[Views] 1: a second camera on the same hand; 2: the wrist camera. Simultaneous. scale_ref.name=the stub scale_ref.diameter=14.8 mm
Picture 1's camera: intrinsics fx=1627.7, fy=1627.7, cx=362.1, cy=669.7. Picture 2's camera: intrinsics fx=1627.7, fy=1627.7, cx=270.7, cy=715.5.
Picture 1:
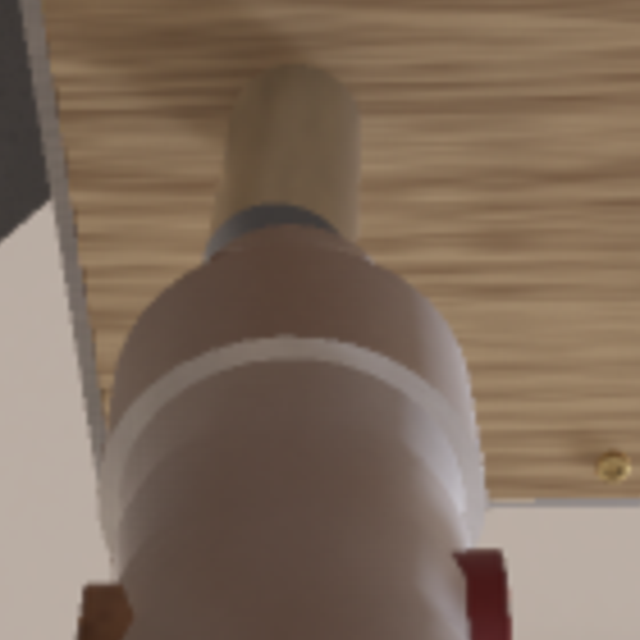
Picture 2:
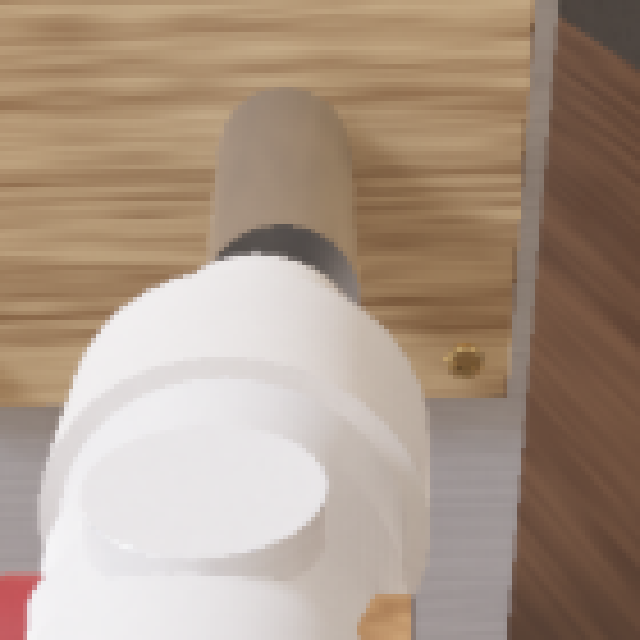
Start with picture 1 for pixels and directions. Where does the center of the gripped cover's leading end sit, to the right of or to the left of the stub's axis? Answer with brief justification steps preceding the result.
Leading end at (291, 321), stub at (278, 276)
Gap along the axis ≈ 9.9 mm
Pushed straight on, it lands at (296, 271)
Its miss has a component of 17.2 px to the right
Scale that way ≈ 10.53 px/mm
Offset = 17.2 / 10.53 = 1.6 mm
=> Right

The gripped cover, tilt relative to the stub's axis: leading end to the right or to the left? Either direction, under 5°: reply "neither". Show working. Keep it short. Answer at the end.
Leading end at (291, 321)
30 mm back along its center line: (292, 514)
If it were straight, that would be at (272, 511)
The difference has a component of 20.3 px to the right
At about 13.1 px/mm, that's 20.3 / 13.1 = 1.5 mm
Its tail end leans asin(1.5 / 30) = 3° that way, so its leading end points to the left
=> neither
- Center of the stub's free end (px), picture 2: (281, 299)
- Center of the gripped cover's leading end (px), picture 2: (260, 354)
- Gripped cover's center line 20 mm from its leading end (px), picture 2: (243, 470)
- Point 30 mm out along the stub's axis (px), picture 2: (277, 467)
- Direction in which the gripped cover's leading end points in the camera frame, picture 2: [0.07, -0.64, 0.77]
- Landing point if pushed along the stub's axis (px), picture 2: (263, 304)
